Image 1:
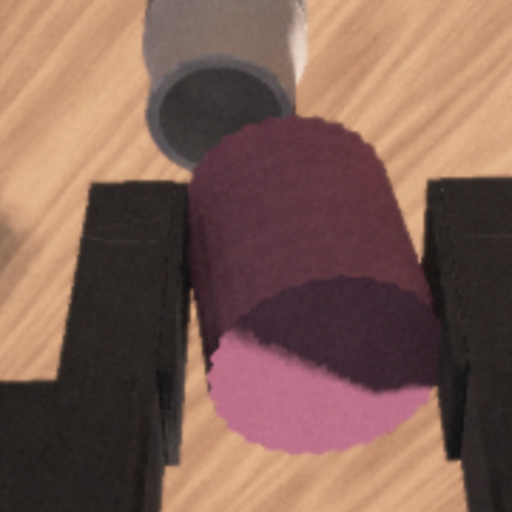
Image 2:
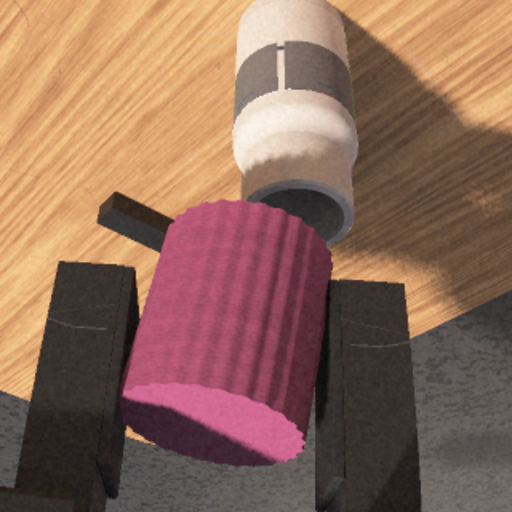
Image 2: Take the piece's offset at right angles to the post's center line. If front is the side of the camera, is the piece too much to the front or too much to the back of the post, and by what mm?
Too much to the front, 5.3 mm.

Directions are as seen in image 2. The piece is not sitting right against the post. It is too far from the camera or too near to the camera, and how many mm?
Too near to the camera, by 5.3 mm.

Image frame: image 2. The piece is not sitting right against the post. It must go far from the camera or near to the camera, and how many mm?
Far from the camera, by 5.3 mm.

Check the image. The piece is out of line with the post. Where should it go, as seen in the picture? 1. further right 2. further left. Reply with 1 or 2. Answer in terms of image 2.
1

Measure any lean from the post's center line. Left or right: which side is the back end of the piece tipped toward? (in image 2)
Left

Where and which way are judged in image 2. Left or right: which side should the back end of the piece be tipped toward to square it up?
Right
